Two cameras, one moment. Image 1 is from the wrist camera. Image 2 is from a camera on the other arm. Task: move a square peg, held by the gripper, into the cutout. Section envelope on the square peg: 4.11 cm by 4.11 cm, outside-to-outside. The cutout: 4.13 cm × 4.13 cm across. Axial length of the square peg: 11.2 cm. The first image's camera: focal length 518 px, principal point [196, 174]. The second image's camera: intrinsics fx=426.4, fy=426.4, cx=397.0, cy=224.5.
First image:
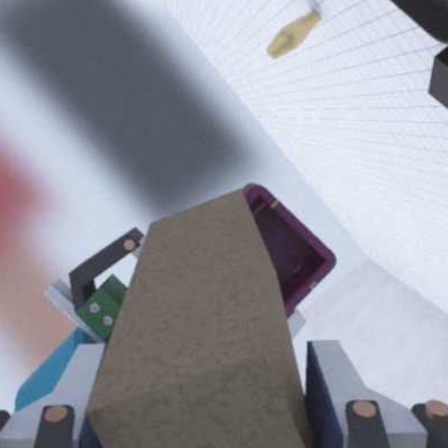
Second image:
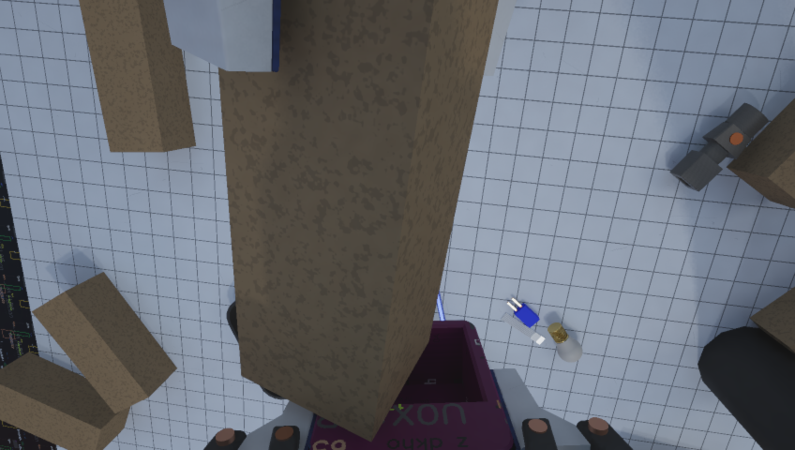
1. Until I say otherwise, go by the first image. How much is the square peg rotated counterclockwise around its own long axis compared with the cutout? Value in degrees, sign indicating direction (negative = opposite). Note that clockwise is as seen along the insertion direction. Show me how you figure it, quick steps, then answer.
Across its tip, its midline runs from [169, 264] to [258, 231]
Matched to the cutout, that would run from [181, 279] to [247, 215]
So it's rolled about 24° clockwise
Final answer: -24
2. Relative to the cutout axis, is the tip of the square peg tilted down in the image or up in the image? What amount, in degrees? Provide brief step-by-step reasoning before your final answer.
Tip at [213, 248]
50 mm back along its center line: [212, 309]
If it were straight, that would be at [216, 272]
The difference has a component of 38.2 px down in the image
At about 3.0 px/mm, that's 38.2 / 3.0 = 12.7 mm
Its tail end leans asin(12.7 / 50) = 15° that way, so its tip points up in the image
Final answer: 15° up
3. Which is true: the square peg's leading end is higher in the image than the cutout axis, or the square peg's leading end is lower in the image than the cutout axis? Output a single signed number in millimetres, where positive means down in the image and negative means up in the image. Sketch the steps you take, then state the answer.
Tip at [213, 248], cutout at [260, 262]
Gap along the axis ≈ 7.3 mm
Pushed straight in, it lands at [213, 245]
Its miss has a component of 16.6 px up in the image
Scale that way ≈ 2.26 px/mm
Offset = 16.6 / 2.26 = 7.3 mm
Final answer: -7.3
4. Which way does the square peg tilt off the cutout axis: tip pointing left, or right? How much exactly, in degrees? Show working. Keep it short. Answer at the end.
Tip at [213, 248]
50 mm back along its center line: [212, 309]
If it were straight, that would be at [216, 272]
The difference has a component of 4.2 px left
At about 3.02 px/mm, that's 4.2 / 3.02 = 1.4 mm
Its tail end leans asin(1.4 / 50) = 2° that way, so its tip points right
Final answer: 2° right
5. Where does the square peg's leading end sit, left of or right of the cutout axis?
left
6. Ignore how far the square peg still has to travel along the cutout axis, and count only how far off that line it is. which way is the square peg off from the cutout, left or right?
left
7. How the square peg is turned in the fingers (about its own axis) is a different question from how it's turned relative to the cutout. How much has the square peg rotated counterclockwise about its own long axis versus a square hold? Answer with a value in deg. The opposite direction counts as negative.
22
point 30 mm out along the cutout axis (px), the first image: [269, 277]
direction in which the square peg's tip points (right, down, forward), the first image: [0.04, -0.28, 0.96]
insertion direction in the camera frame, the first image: [0.02, -0.02, 1.00]
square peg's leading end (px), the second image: [342, 357]
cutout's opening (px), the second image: [408, 358]
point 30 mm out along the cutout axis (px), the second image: [405, 274]
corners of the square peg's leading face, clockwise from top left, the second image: [241, 376], [322, 298], [428, 341], [371, 442]
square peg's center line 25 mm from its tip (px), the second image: [347, 291]
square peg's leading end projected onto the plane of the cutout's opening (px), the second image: [344, 377]
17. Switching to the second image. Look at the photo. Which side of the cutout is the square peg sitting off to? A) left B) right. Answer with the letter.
A
